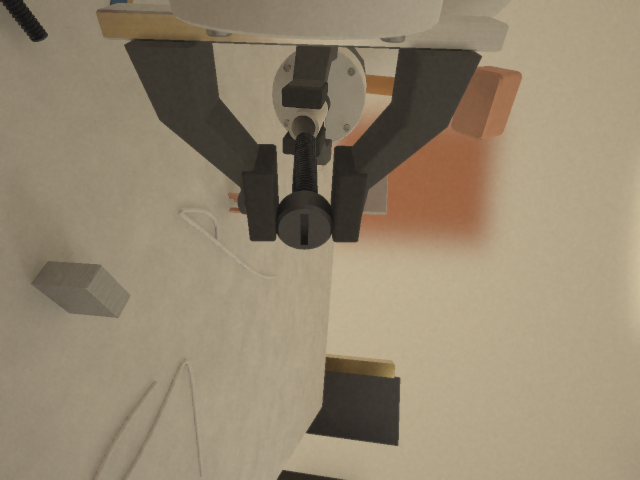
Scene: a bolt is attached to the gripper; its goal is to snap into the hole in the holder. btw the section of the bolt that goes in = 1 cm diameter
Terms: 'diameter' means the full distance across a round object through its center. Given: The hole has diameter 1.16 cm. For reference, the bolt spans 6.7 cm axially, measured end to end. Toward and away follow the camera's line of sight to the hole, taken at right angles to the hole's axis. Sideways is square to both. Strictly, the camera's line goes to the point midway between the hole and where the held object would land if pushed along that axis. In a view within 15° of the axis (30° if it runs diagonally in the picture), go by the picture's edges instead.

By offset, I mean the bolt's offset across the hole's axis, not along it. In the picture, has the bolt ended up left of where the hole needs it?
No
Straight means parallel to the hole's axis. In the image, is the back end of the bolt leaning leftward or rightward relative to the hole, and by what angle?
Rightward, 11.4°
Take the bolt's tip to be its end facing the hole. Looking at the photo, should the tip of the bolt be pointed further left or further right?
It should be pointed further right.
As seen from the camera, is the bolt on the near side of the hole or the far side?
far
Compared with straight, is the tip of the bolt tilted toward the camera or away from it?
The tip is tilted 2.5° toward the camera.
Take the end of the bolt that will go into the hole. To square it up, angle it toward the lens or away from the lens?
Away from the lens
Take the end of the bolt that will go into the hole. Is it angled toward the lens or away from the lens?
Toward the lens
